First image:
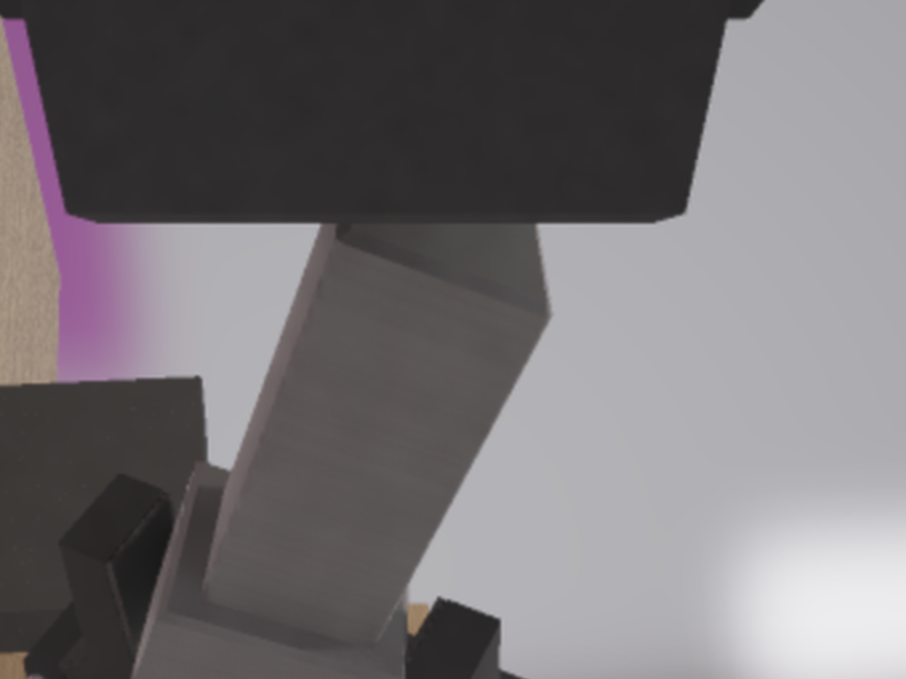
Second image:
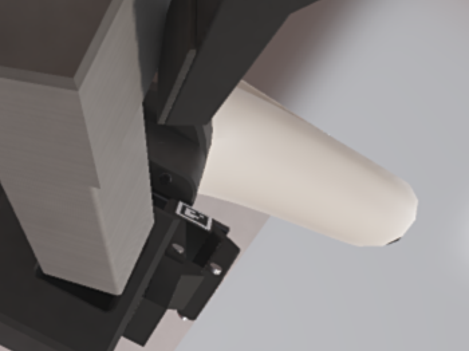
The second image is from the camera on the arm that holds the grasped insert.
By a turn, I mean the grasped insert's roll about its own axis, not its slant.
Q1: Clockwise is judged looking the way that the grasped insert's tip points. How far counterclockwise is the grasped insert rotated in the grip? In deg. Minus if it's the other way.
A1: -25

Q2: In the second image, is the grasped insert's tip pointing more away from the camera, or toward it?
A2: Away
